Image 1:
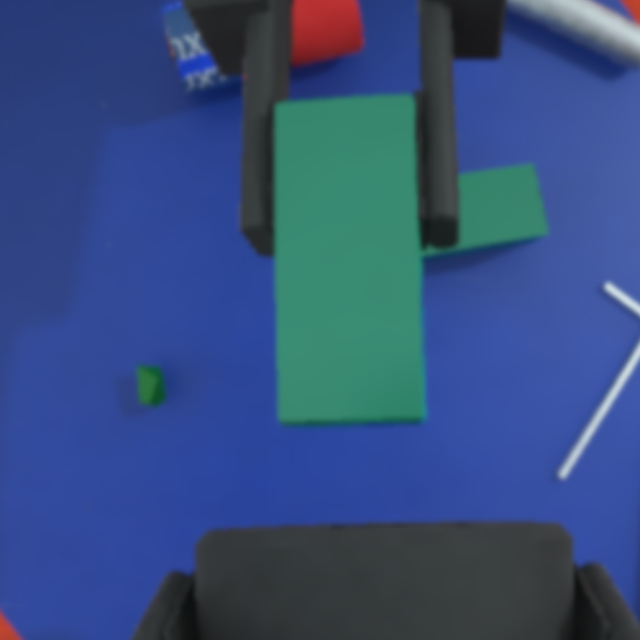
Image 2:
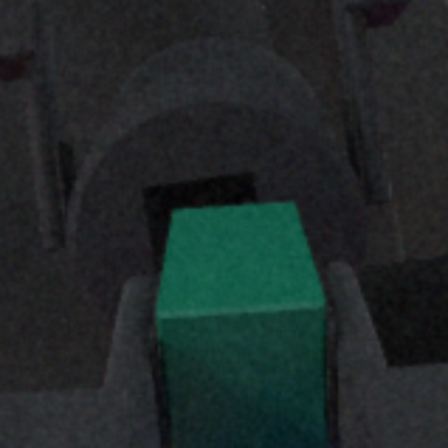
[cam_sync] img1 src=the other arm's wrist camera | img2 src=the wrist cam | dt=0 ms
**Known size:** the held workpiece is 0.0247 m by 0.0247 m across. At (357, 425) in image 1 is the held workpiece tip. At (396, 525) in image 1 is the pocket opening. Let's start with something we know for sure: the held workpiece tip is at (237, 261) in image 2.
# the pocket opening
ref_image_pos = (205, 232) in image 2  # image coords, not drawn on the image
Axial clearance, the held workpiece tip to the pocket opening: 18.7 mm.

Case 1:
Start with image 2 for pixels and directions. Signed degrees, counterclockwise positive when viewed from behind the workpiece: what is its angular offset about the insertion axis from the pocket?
-4
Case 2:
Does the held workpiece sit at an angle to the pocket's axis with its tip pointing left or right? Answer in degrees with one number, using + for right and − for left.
0
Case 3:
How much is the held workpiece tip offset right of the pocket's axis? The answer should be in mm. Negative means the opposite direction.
6.8
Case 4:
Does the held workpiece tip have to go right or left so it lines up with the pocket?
left
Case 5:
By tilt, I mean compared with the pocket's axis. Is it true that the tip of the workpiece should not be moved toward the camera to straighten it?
No
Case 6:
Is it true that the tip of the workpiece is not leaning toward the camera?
Yes
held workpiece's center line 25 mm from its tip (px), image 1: (354, 291)
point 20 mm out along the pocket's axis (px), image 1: (394, 416)
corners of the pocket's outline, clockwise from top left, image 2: (140, 187), (254, 171), (268, 276), (159, 291)
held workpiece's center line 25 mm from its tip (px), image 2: (240, 303)
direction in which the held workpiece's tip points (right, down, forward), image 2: [-0.03, -0.32, 0.95]
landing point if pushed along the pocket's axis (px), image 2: (235, 231)
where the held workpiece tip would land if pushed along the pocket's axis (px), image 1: (359, 526)
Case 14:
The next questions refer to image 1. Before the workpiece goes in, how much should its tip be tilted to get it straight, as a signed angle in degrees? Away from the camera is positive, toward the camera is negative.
-4°
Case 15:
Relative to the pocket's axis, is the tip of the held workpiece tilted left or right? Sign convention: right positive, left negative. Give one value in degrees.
0
